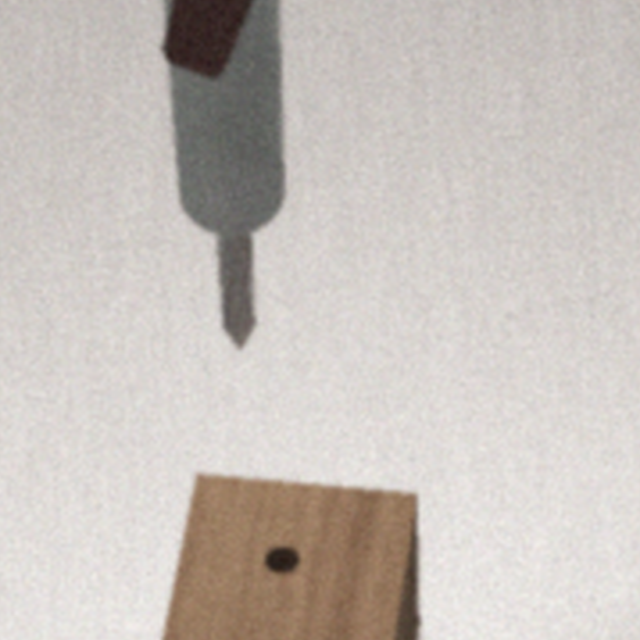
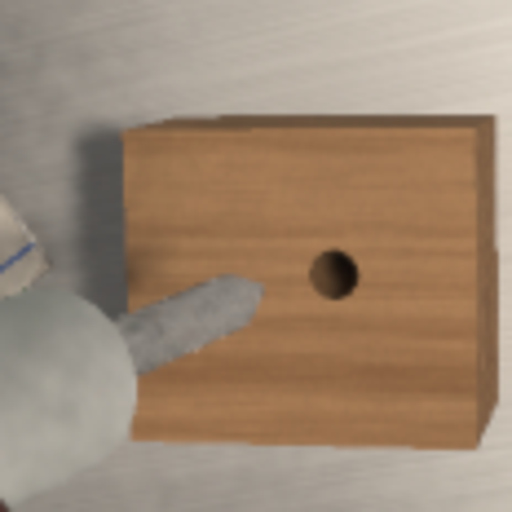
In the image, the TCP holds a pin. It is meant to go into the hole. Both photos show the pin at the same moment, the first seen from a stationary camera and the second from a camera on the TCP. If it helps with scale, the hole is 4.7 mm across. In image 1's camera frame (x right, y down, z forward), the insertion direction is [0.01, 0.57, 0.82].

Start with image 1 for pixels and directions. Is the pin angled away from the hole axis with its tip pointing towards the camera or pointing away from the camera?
away

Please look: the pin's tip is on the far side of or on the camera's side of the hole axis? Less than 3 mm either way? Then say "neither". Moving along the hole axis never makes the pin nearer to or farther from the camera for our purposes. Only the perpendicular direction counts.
neither

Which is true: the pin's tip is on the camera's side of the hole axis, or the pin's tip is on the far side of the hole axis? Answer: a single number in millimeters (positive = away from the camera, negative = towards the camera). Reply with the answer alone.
0.5

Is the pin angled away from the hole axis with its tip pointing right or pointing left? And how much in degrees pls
left, 1°
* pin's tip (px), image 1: [240, 348]
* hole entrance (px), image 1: [282, 560]
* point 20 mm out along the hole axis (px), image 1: [275, 461]
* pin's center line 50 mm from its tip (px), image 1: [228, 128]
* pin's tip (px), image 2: [261, 288]
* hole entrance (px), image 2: [334, 275]
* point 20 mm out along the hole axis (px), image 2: [303, 299]
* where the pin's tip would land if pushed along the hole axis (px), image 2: [331, 239]
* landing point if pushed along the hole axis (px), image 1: [256, 558]
